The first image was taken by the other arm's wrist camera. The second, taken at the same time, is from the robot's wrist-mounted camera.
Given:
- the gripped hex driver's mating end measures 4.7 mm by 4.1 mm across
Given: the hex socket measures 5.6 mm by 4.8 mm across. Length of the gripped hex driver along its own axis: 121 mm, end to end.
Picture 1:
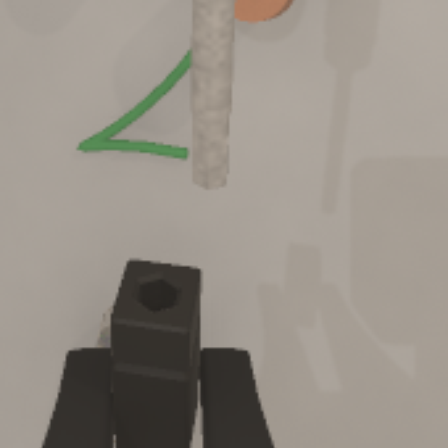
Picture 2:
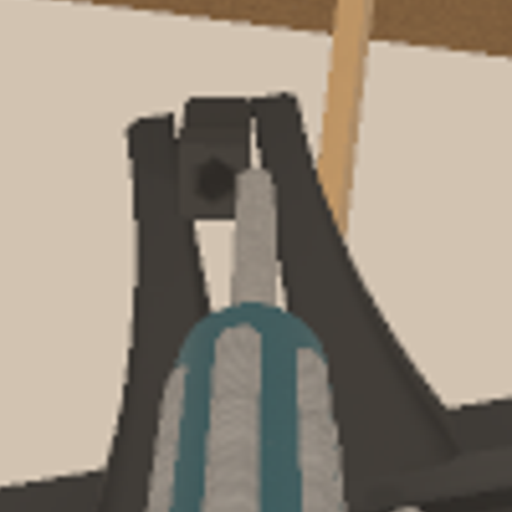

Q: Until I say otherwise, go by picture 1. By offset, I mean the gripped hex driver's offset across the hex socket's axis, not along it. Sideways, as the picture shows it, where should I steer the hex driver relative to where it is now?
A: Further left

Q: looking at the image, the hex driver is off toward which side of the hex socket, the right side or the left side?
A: the right side

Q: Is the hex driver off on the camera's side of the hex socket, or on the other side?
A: the other side

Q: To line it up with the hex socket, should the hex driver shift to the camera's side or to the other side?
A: the camera's side

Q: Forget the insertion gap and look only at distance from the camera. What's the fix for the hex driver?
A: Move it toward the camera.
